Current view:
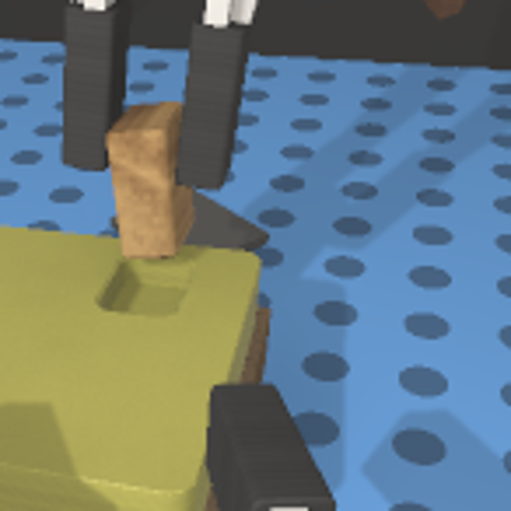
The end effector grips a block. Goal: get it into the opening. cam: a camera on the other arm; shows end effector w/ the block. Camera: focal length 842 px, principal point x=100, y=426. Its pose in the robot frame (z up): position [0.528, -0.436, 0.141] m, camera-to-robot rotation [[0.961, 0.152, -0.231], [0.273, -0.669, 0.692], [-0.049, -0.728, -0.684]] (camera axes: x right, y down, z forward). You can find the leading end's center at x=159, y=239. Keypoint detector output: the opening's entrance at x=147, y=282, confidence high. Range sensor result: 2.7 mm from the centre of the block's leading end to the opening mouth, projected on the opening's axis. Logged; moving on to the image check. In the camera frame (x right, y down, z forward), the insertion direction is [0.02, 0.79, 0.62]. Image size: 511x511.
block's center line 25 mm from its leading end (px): x=147, y=131
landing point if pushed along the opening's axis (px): x=159, y=250

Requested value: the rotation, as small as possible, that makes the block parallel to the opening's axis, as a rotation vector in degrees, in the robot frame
[1, 8, -1]

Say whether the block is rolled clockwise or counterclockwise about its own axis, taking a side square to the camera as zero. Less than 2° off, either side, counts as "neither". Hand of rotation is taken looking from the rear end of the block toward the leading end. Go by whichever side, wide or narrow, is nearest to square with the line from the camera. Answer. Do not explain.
clockwise

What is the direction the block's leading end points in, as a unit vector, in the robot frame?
[0.13, -0.11, -0.98]

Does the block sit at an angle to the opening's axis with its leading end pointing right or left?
right

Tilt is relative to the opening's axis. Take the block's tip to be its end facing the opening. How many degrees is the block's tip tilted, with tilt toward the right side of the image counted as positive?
7°

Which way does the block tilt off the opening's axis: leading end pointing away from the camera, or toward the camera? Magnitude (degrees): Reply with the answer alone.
toward, 3°

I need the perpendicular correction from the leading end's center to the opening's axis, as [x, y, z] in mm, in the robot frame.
[0.9, -16.0, 1.5]

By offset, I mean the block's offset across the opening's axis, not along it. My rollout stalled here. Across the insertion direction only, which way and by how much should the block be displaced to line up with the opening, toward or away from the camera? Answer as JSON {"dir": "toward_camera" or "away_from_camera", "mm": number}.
{"dir": "toward_camera", "mm": 16}
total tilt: 8°
